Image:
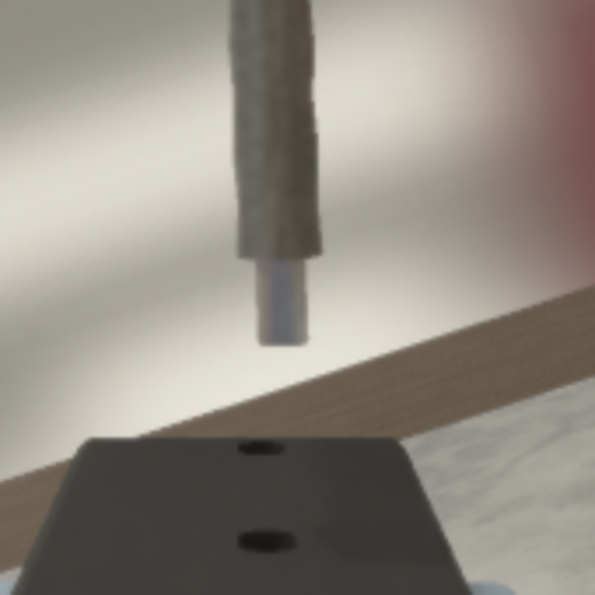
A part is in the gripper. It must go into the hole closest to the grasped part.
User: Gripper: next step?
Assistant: Swing the part's back end 2° right, pivoting on its tip. Move the part 1.3 mm left and 3.6 mm towards the camera. Then guide it straight in.
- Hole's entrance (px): (266, 541)
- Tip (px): (283, 342)
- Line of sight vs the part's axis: 81°
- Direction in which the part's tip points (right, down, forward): [0.04, 1.00, -0.01]
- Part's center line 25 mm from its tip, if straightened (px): (283, 38)
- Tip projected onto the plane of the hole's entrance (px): (283, 529)
